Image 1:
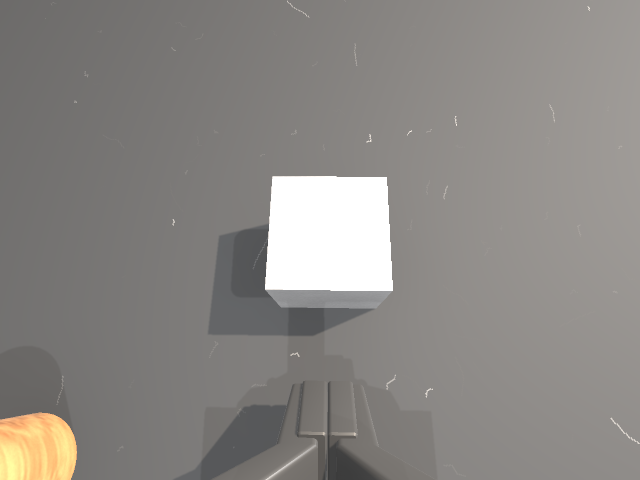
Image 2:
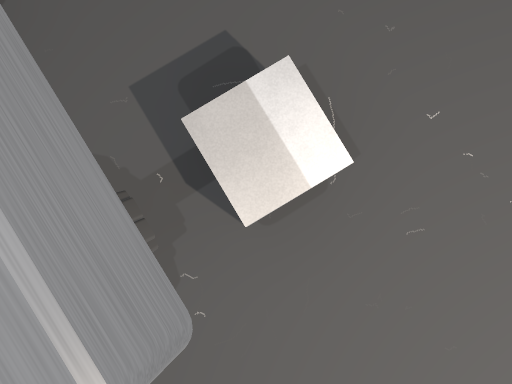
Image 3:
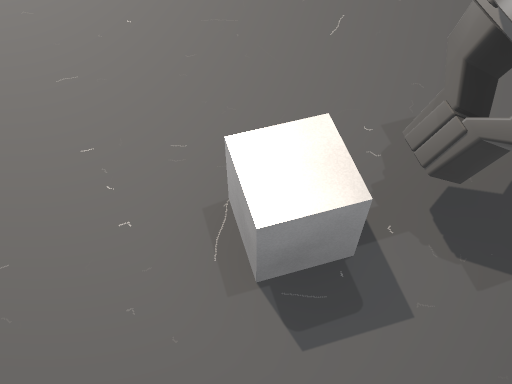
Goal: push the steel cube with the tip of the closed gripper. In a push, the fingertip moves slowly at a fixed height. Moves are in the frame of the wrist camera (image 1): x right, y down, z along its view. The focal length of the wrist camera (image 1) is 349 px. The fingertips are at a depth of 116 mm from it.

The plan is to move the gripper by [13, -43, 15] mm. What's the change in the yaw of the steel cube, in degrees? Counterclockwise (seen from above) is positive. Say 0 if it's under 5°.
15
